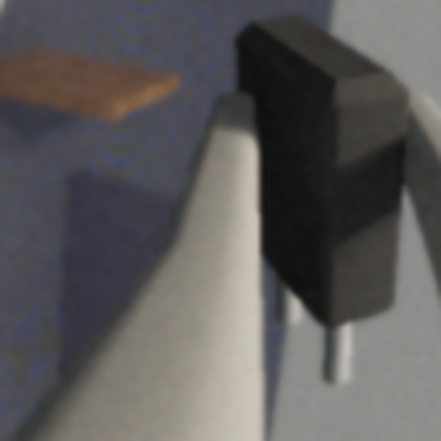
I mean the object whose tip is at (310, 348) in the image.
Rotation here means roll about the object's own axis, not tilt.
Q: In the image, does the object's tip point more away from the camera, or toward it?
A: Away
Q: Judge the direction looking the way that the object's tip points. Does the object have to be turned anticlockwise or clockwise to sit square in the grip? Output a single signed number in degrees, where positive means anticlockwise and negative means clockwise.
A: -23.3
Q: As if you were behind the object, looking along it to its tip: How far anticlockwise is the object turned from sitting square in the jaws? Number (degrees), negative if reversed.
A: 23.3
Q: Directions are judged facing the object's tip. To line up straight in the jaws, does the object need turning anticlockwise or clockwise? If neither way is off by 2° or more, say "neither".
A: Anticlockwise
